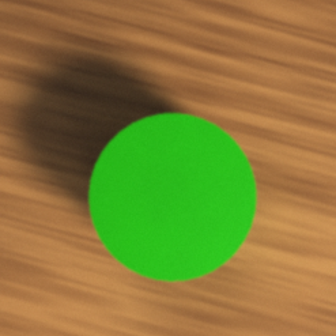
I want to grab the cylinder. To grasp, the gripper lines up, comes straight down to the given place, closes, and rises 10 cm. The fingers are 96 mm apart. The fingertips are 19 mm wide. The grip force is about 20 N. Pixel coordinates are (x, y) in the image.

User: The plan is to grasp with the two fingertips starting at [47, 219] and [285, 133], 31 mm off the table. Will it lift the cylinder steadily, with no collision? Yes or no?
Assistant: Yes
